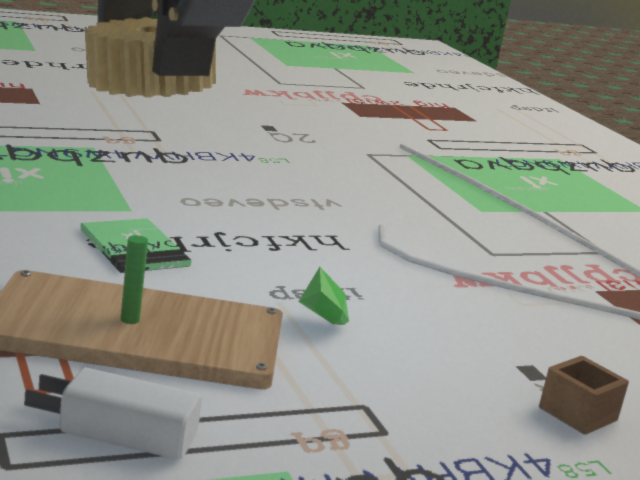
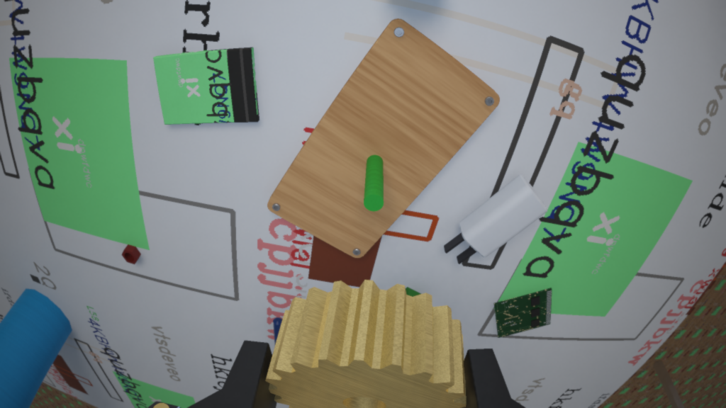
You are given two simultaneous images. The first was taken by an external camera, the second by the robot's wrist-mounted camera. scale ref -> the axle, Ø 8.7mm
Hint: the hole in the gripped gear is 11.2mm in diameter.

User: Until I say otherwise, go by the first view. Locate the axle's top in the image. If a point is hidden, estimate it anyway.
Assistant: x=137, y=239
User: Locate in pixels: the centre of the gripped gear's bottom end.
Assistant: x=152, y=81
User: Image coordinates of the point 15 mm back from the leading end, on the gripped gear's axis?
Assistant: x=151, y=45
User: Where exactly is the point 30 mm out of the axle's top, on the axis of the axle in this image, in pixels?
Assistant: x=144, y=173
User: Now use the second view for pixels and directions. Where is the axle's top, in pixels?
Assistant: x=373, y=203
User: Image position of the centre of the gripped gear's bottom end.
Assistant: x=371, y=336
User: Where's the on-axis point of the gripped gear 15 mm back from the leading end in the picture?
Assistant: x=366, y=382
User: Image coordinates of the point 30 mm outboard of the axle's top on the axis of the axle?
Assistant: x=372, y=247
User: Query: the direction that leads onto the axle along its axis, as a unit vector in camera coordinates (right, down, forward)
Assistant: [0.03, -0.53, 0.84]
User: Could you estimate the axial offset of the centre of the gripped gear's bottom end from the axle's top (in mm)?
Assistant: 70.0
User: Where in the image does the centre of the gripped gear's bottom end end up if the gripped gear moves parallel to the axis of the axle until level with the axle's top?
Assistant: x=375, y=204
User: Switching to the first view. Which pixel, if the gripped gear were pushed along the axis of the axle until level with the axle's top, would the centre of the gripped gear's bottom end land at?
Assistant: x=137, y=239
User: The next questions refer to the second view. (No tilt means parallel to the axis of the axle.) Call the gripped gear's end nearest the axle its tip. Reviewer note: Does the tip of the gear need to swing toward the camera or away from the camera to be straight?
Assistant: The tip needs to swing 6° away from the camera.
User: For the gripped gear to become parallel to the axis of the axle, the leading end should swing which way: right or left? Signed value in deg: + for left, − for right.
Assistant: +4
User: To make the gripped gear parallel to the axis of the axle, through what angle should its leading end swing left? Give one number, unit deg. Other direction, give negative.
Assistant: +4
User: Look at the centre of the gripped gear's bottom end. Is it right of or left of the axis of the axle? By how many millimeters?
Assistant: 0.7 mm right
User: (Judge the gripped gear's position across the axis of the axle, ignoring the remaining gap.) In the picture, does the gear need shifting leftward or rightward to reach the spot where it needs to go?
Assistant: It needs shifting leftward.
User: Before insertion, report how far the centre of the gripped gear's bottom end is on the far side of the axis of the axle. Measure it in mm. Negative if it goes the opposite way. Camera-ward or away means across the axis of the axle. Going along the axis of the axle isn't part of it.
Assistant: +0.7
